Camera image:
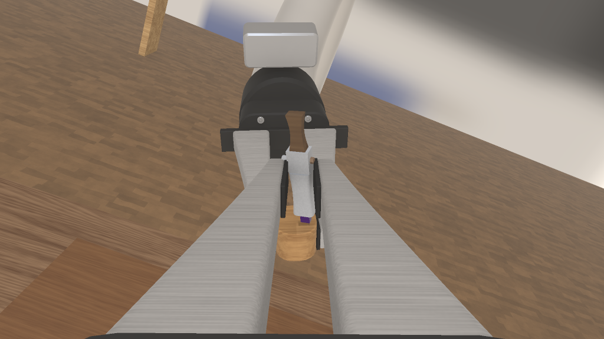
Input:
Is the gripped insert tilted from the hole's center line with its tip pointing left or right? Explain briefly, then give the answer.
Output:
Tip at (306, 220)
50 mm back along its center line: (296, 122)
If it were straight, that would be at (308, 121)
The difference has a component of 12.0 px left
At about 2.55 px/mm, that's 12.0 / 2.55 = 4.7 mm
Its rear end leans asin(4.7 / 50) = 5° that way, so its tip points right
=> Right
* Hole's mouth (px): (303, 223)
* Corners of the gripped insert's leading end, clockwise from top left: (302, 218), (311, 219), (309, 223), (300, 222)
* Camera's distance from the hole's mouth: 18.8 cm
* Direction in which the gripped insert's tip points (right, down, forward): [0.08, 0.84, 0.53]
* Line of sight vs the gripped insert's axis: 51°
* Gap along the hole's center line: 0.4 mm
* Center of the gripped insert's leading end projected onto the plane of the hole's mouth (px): (306, 221)
